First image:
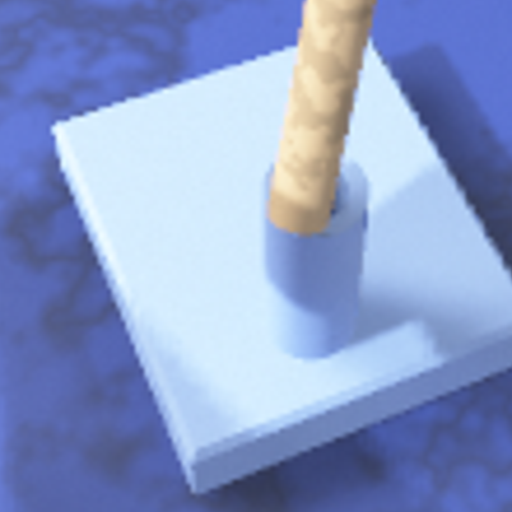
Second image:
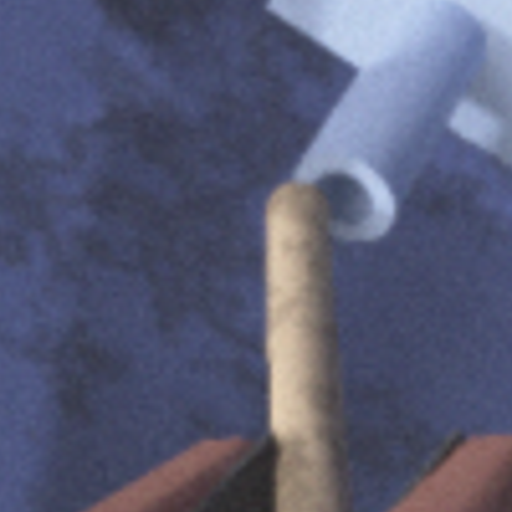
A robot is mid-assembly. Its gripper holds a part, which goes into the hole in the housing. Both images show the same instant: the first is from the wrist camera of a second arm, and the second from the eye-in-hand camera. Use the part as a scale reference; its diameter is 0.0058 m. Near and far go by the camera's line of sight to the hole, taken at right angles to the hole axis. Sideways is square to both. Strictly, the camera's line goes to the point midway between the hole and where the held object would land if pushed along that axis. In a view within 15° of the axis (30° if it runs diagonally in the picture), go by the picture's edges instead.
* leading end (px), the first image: (297, 216)
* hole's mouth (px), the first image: (316, 191)
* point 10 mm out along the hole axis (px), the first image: (319, 128)
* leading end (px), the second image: (298, 209)
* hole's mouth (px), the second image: (342, 198)
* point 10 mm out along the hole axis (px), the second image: (299, 273)
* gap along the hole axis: 1.5 mm
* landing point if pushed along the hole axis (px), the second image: (304, 198)
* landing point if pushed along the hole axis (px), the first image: (297, 224)
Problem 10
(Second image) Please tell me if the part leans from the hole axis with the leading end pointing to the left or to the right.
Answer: left
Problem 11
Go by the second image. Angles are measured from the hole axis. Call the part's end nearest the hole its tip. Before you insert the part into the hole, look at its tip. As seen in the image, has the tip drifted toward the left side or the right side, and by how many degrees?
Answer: The left side, 18 degrees
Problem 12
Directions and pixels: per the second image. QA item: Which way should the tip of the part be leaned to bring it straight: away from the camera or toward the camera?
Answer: The tip should be leaned 20° toward the camera.
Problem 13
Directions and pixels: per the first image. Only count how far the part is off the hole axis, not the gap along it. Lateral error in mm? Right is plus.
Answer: -1.6 mm
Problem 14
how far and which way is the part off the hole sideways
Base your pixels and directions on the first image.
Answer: 1.6 mm left
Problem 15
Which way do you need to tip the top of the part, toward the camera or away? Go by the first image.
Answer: toward
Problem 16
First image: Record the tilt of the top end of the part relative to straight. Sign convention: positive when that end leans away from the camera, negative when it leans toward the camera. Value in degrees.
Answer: 26°
